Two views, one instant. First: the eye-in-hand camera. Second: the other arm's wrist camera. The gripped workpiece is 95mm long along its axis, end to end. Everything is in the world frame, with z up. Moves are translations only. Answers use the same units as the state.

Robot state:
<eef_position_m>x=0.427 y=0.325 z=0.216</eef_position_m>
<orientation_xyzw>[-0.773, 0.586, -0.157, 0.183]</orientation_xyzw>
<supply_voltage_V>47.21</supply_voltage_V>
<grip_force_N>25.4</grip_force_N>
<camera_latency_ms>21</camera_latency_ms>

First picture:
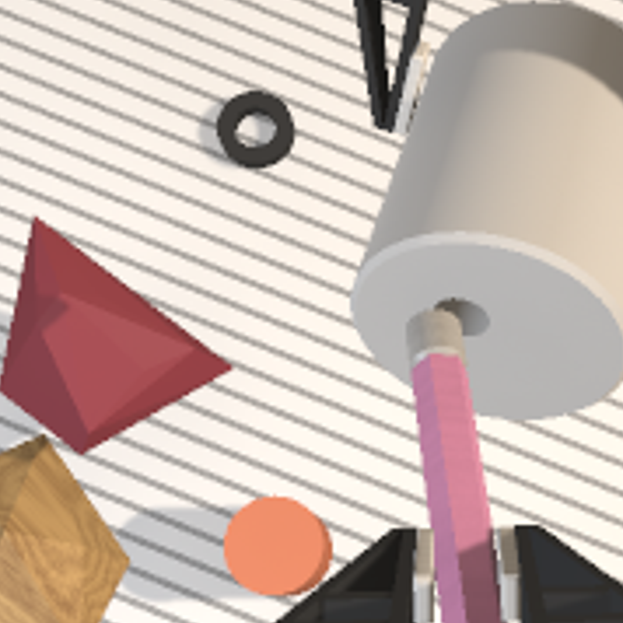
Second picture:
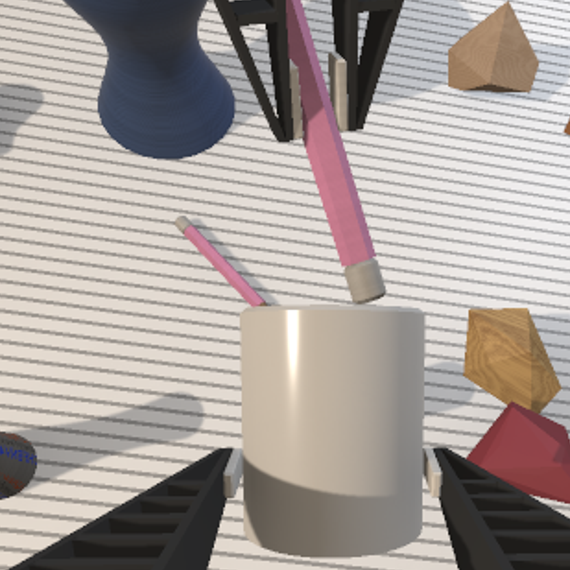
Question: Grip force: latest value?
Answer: 25.4 N
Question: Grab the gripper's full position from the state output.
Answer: x=0.427 y=0.325 z=0.216
